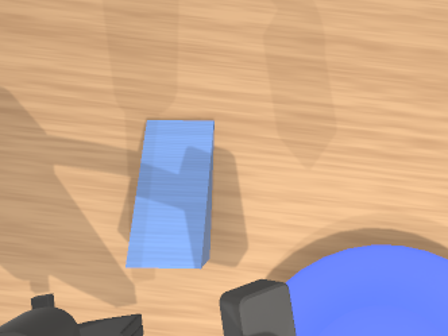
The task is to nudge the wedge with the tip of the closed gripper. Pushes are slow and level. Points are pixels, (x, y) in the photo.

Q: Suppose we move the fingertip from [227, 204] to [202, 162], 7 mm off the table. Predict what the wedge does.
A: It slides, and turns counterclockwise by about 15° (seen from above).
